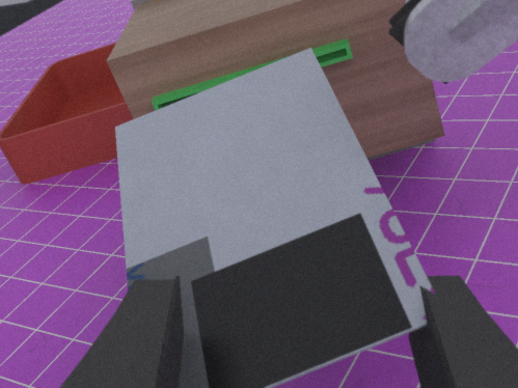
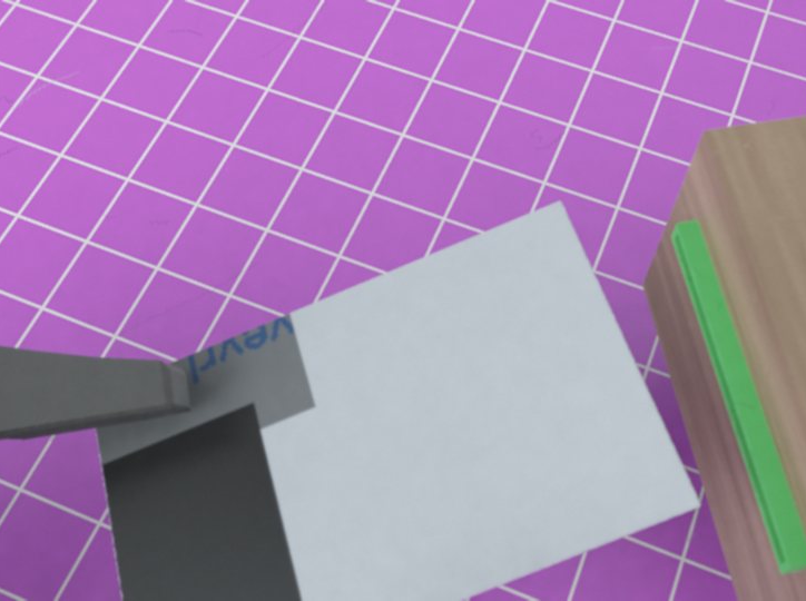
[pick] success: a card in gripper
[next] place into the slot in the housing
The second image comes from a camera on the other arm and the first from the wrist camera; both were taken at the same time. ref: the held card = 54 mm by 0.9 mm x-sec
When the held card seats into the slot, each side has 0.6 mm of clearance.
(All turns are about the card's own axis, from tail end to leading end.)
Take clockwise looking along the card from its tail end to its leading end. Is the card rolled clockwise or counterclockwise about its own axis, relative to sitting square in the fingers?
Counterclockwise
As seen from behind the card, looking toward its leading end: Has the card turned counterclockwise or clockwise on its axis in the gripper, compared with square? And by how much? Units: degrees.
18° counterclockwise
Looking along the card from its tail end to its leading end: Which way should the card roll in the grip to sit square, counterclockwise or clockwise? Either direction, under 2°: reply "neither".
Clockwise
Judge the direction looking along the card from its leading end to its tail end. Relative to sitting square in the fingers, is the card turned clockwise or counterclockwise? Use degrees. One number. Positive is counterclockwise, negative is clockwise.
-18
